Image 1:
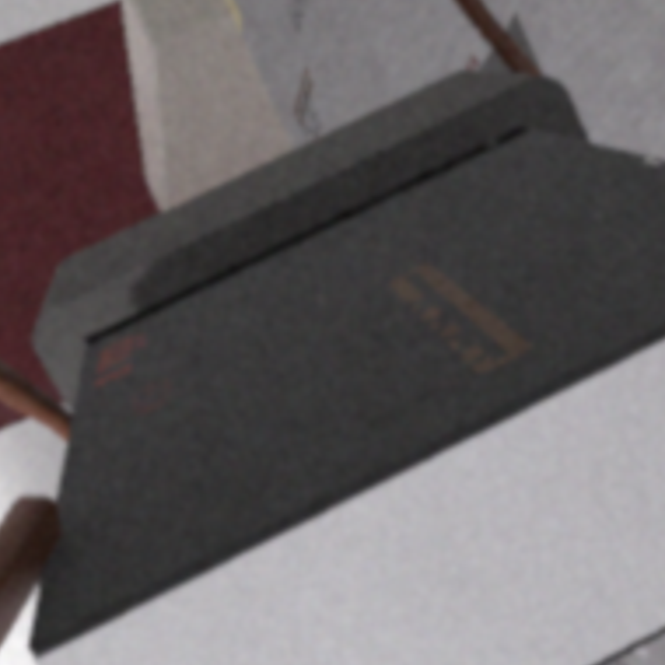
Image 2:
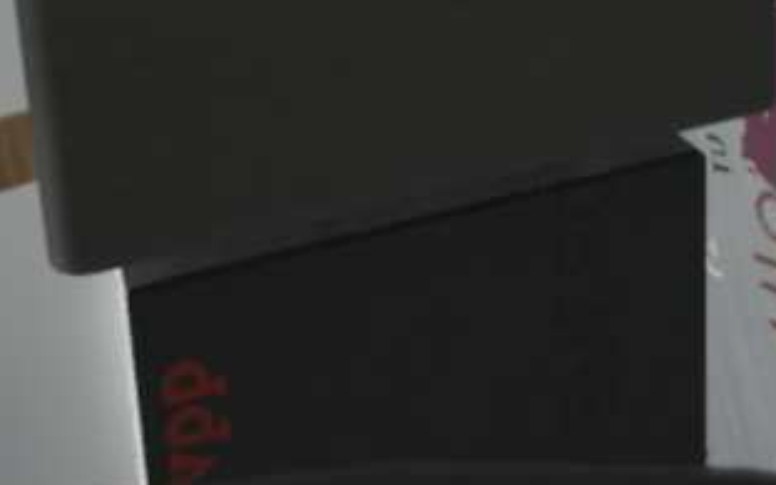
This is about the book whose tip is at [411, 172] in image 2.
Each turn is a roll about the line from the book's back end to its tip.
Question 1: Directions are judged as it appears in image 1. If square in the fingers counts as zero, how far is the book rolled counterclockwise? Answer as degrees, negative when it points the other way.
22

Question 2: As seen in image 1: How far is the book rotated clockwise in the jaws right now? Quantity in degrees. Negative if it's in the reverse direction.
-22

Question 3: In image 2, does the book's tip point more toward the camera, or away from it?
toward
